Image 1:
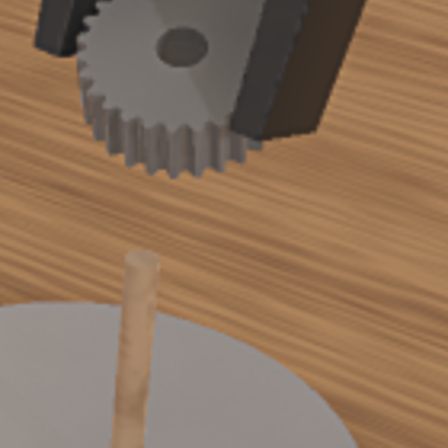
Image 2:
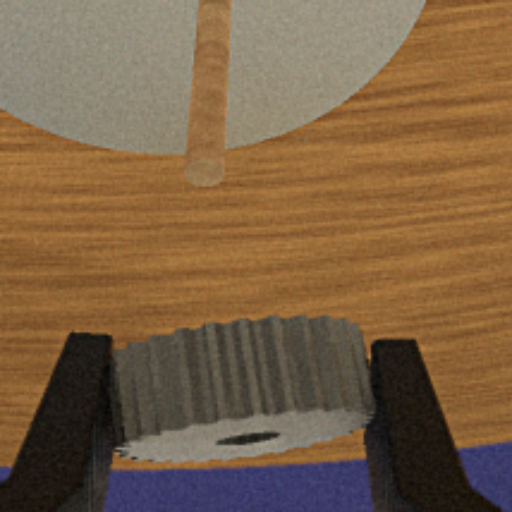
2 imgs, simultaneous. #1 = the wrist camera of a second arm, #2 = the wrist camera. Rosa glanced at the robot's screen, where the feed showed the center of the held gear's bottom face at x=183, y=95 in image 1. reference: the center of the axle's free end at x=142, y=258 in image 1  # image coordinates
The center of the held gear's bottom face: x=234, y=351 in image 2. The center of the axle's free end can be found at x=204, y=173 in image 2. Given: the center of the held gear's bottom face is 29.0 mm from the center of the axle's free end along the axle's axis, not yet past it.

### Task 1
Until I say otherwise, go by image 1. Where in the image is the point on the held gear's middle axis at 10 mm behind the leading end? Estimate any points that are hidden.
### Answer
x=181, y=48

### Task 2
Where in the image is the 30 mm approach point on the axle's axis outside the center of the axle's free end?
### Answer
x=157, y=78

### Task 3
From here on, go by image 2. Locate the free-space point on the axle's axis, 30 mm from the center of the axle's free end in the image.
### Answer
x=192, y=358

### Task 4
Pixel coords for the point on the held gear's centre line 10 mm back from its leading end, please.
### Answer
x=247, y=436

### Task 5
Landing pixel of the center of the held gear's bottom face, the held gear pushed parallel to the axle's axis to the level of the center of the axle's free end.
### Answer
x=239, y=174

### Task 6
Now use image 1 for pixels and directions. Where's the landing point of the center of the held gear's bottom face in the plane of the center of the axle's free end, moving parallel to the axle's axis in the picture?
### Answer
x=167, y=270

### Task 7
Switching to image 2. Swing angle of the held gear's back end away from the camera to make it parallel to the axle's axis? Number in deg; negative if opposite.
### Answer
-22

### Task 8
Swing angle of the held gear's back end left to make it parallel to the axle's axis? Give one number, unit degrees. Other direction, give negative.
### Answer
10

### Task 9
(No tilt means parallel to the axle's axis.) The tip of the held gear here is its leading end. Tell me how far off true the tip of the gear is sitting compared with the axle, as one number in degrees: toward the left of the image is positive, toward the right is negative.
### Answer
10°
